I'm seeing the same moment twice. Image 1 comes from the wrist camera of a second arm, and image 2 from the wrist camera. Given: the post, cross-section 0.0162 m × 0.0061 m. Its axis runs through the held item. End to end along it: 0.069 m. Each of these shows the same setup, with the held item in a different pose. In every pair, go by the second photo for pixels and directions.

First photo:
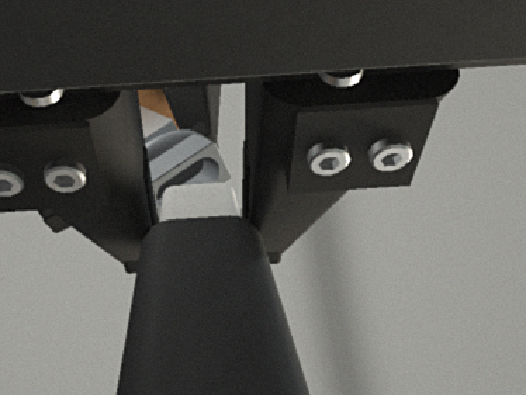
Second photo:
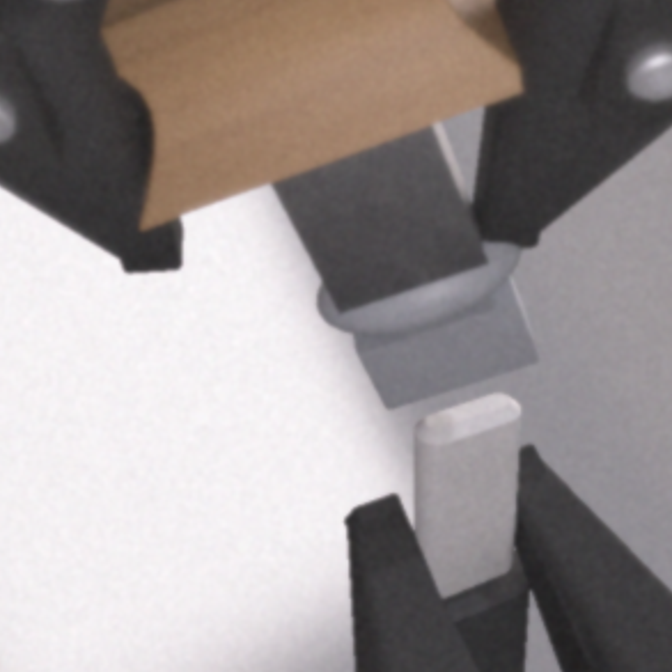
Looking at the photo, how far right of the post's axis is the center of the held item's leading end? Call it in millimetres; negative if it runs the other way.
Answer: -1.8
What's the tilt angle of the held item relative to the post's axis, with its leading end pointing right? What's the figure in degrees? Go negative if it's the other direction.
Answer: 18
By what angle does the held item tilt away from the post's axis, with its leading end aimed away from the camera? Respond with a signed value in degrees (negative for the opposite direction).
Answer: 13
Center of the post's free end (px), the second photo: [468, 410]
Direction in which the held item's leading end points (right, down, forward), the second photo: [0.38, 0.76, 0.53]

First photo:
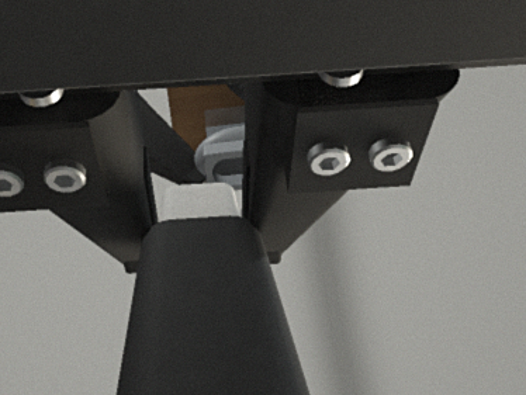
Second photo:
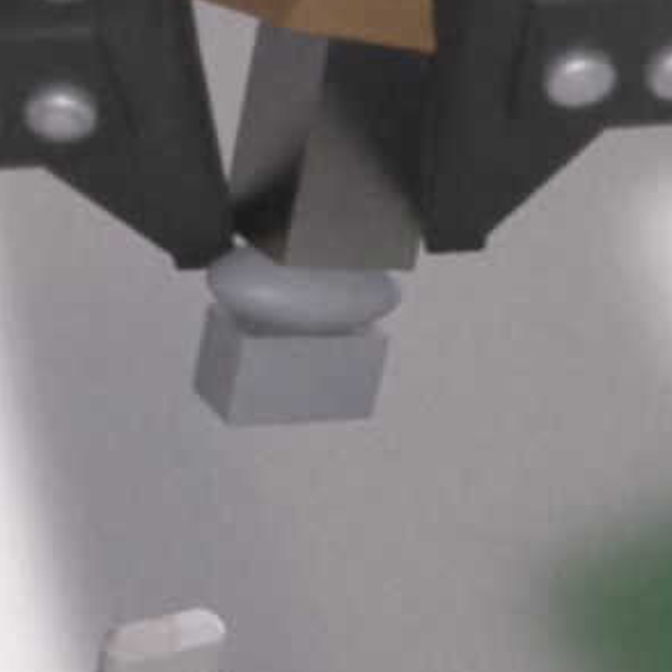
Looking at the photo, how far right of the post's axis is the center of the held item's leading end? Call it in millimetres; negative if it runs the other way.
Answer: 9.1
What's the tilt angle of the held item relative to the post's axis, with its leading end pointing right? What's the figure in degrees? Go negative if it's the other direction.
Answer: -1
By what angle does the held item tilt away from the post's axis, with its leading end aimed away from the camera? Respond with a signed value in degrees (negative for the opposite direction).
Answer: 0
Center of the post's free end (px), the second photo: [166, 624]
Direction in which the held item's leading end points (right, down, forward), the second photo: [-0.20, 0.96, 0.19]

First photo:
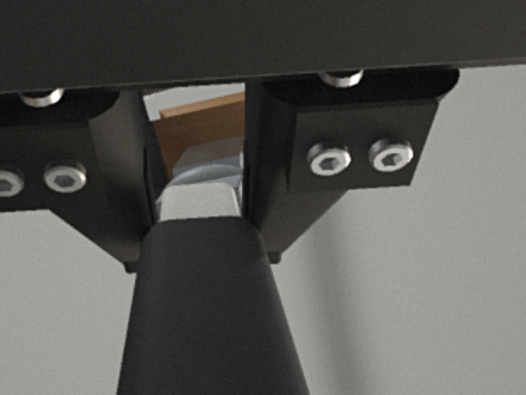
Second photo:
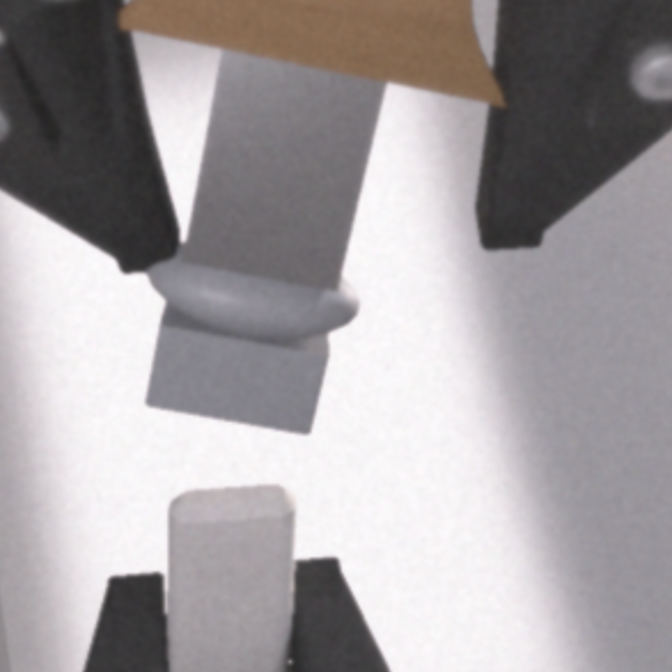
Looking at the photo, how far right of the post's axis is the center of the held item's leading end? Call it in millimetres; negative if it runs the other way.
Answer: -0.8
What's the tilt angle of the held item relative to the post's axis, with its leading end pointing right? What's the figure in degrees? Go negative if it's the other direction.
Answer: -9
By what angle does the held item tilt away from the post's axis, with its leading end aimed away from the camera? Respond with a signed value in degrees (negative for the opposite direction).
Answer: -2
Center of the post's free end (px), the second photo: [233, 493]
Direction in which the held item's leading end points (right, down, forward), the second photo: [-0.21, 0.94, 0.28]

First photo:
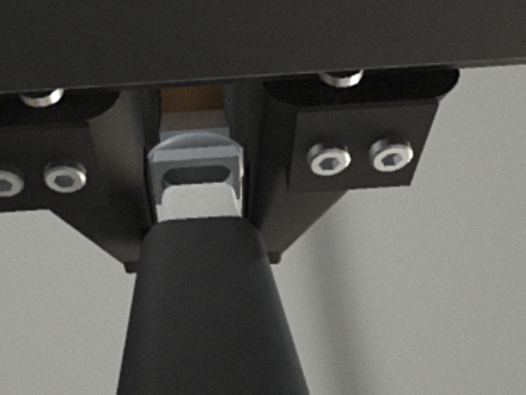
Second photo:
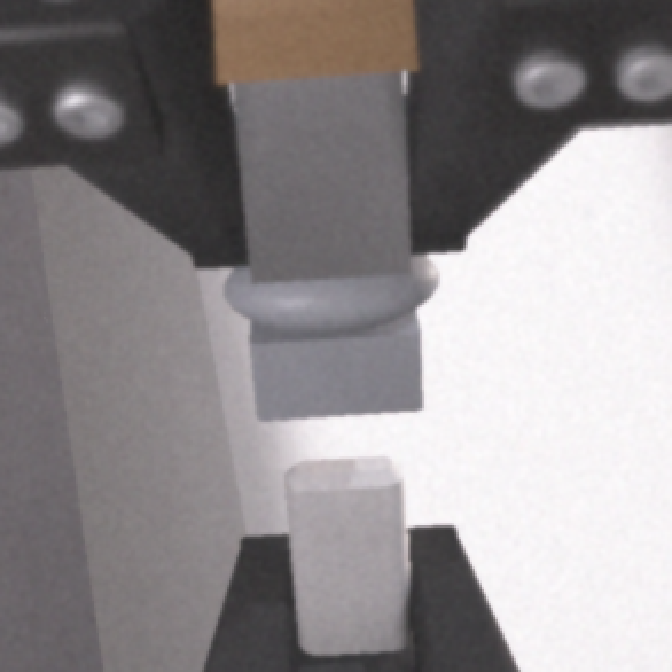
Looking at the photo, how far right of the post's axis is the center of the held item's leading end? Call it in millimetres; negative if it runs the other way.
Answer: 0.0
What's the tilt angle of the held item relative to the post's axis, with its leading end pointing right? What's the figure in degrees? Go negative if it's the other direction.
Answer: 0
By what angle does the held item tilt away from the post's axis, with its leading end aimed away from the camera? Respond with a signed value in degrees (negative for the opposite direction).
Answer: 0
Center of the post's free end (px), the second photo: [343, 464]
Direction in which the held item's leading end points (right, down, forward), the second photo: [0.07, 0.93, 0.36]

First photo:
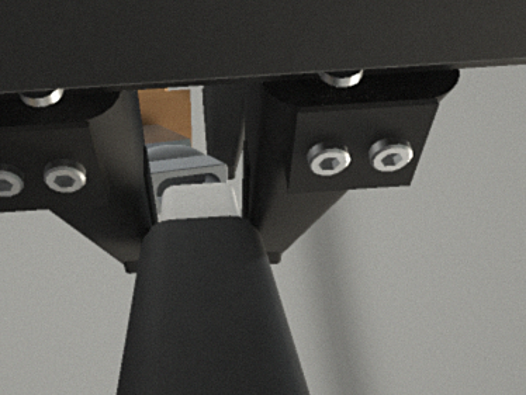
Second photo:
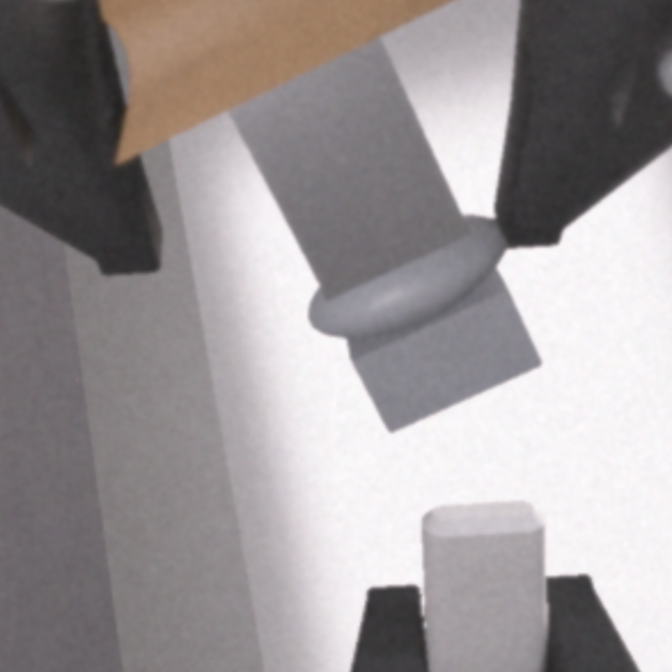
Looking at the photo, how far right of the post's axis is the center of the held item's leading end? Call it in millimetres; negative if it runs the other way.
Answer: -2.6
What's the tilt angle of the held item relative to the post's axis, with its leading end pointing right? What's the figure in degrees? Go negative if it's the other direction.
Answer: 22
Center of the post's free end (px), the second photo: [482, 509]
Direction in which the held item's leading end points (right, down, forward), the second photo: [0.44, 0.86, 0.27]

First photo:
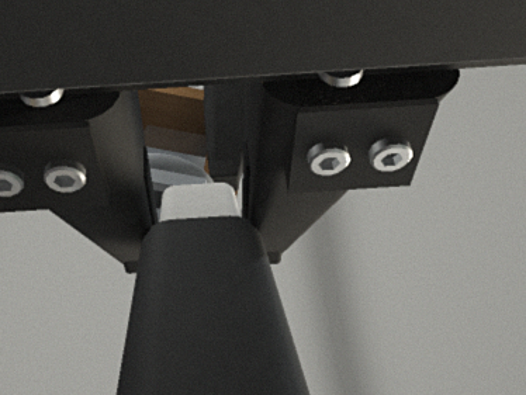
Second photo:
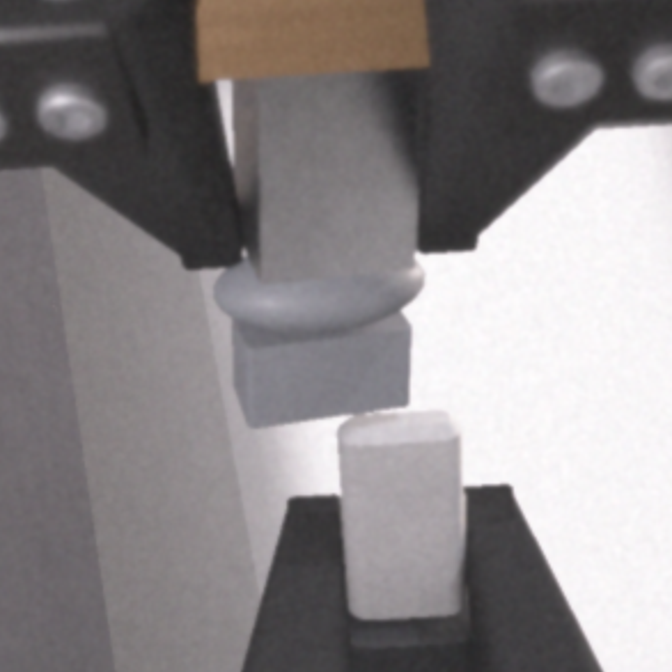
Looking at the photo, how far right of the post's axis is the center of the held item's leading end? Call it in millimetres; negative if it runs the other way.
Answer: -9.9
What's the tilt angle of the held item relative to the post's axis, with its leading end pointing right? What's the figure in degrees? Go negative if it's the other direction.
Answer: -4
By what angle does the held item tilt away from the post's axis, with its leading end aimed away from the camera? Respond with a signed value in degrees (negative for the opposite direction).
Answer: -1
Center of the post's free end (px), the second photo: [398, 418]
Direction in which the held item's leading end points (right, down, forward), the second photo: [0.00, 0.94, 0.34]
